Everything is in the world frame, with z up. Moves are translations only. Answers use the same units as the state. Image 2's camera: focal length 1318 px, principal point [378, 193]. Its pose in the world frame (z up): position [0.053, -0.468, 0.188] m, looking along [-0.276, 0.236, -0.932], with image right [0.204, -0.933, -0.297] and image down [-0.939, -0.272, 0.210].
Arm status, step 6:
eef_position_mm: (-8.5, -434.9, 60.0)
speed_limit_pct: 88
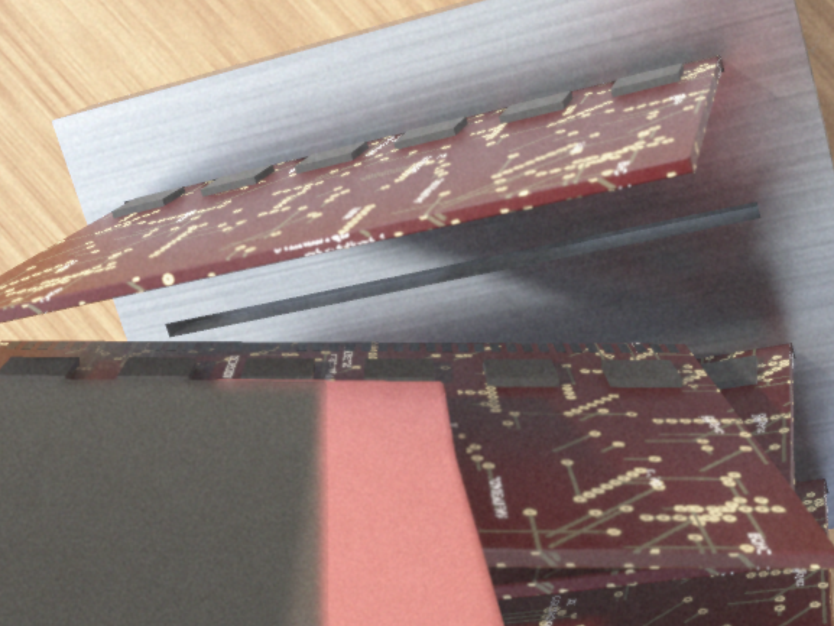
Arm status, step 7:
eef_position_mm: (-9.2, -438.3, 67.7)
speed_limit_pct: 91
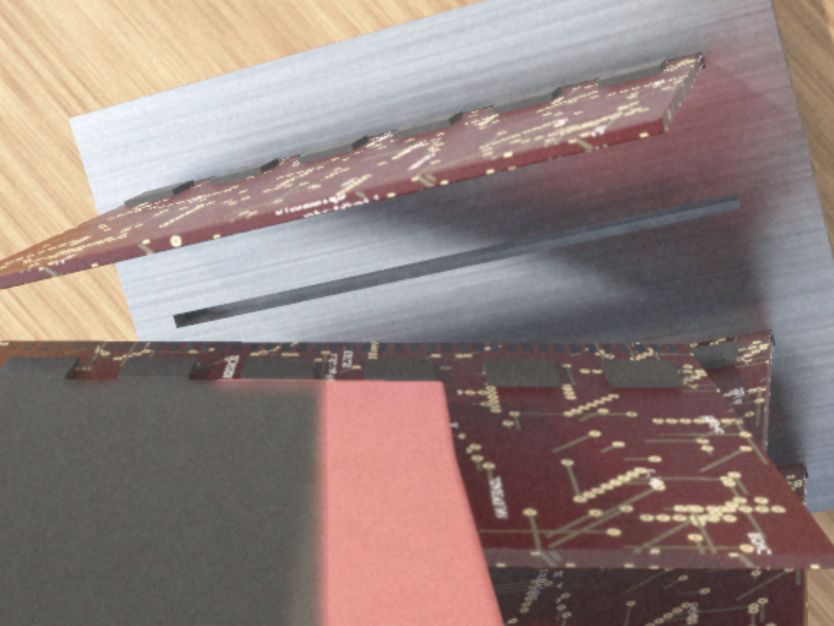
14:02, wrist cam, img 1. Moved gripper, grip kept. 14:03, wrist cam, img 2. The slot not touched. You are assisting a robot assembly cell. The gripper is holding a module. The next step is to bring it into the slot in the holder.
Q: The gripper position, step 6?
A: (-8.5, -434.9, 60.0)
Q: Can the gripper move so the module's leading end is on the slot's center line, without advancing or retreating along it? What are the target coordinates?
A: (-4.4, -442.2, 67.7)
